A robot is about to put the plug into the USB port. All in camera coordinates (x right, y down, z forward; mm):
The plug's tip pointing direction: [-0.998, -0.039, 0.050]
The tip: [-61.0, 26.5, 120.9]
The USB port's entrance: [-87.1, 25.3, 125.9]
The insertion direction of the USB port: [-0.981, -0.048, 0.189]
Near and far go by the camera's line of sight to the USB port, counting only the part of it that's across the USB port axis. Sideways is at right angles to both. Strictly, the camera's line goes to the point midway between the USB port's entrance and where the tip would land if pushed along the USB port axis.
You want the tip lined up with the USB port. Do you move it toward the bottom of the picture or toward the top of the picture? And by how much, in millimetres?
0 mm
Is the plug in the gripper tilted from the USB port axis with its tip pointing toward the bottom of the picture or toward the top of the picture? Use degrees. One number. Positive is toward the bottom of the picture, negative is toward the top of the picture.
3
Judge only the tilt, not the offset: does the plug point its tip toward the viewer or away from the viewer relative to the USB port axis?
toward
